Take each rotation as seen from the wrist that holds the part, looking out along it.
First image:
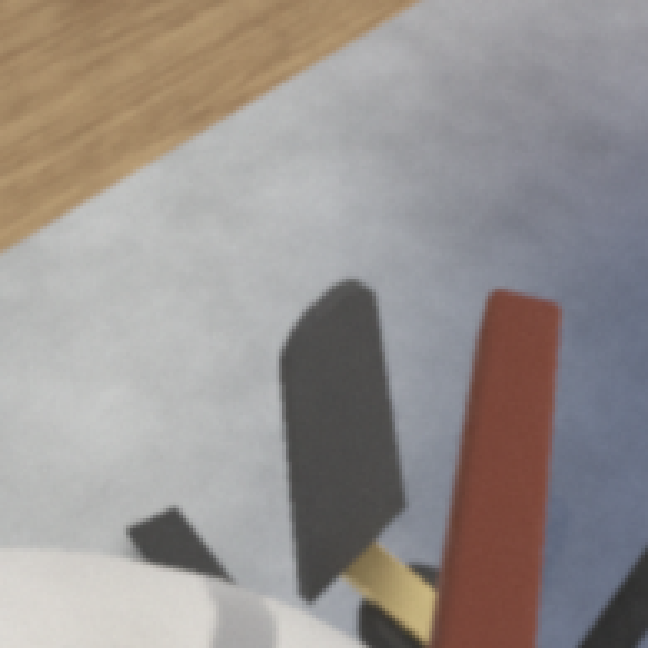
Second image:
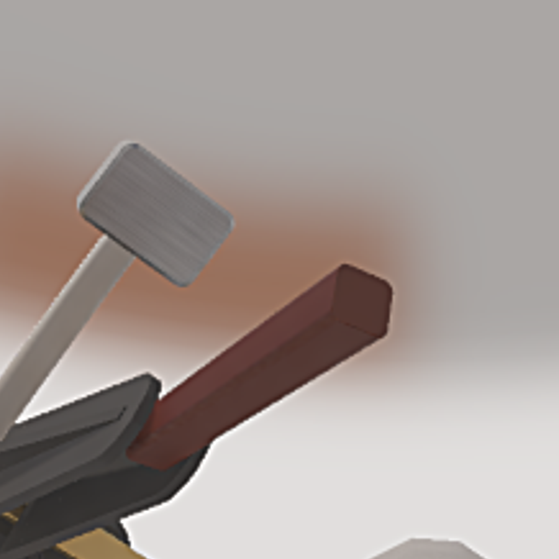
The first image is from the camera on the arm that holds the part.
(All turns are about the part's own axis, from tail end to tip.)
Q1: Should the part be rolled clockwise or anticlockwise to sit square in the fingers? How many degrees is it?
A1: 13.8 deg anticlockwise

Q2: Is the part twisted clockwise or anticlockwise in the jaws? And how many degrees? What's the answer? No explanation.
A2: 13.8 deg clockwise

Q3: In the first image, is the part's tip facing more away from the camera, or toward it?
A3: Away
